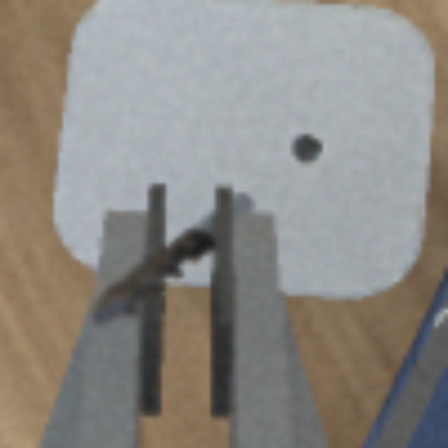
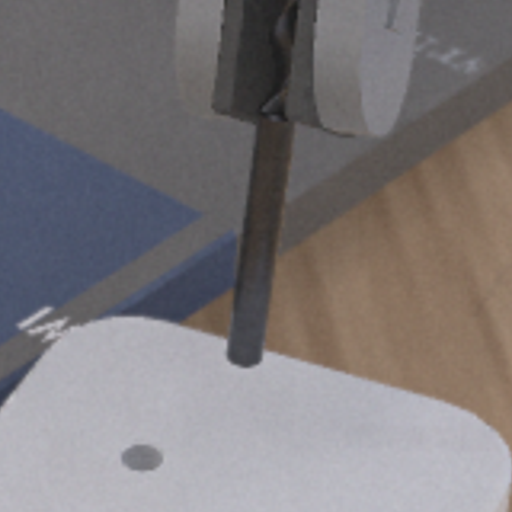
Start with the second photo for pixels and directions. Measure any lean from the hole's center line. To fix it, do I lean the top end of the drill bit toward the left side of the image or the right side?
Left side
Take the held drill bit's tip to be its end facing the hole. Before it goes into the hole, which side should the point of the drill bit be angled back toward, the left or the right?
It should be angled back toward the right.
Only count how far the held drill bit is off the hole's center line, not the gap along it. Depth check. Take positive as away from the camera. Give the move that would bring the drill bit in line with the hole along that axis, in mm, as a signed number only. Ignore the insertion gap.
-4
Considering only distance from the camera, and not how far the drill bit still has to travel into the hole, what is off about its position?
It is too far from the camera
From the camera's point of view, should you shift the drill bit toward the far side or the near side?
The near side
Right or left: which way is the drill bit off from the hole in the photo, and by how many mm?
Right, 8 mm
